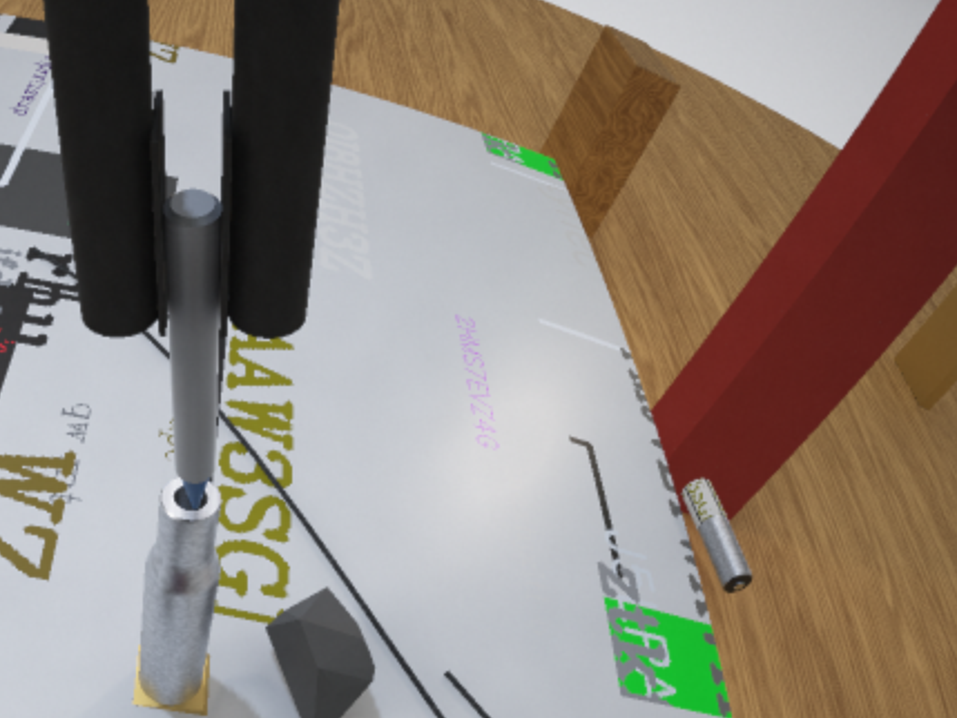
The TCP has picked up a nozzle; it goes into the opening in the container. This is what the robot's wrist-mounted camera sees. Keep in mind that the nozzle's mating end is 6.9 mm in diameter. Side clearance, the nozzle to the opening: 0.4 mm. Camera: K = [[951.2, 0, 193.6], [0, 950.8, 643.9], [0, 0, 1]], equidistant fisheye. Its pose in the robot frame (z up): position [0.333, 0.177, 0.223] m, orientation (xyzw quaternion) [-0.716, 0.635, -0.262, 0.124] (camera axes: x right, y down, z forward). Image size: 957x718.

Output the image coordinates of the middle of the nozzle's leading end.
(195, 506)

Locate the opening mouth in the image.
(190, 497)

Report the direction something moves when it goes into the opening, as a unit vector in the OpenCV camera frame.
[-0.08, 0.53, 0.85]

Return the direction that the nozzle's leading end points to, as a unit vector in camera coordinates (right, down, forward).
[0.01, 0.37, 0.93]

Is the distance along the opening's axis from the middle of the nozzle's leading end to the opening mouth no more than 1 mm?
yes

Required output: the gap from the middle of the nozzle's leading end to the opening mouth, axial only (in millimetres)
0.3 mm

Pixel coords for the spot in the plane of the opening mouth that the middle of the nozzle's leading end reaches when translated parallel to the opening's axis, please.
(195, 507)

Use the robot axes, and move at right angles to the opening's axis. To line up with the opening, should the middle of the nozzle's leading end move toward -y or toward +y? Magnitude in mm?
+y, 1.1 mm

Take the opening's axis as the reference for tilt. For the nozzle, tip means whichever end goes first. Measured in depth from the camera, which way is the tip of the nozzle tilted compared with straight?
Away from the camera

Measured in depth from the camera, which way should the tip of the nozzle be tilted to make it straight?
Toward the camera

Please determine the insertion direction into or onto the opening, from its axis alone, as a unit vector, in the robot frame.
[0.00, -0.14, -0.99]

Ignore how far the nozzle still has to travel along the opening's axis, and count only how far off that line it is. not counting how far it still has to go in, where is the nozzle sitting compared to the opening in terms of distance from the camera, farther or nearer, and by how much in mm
nearer, 2.6 mm

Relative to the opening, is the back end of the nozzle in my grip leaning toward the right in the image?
No

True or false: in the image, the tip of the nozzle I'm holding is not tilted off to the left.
True

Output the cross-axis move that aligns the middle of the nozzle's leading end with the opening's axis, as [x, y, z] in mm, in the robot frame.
[2.6, 1.1, -0.2]

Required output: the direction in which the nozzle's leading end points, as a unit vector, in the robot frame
[0.19, -0.21, -0.96]
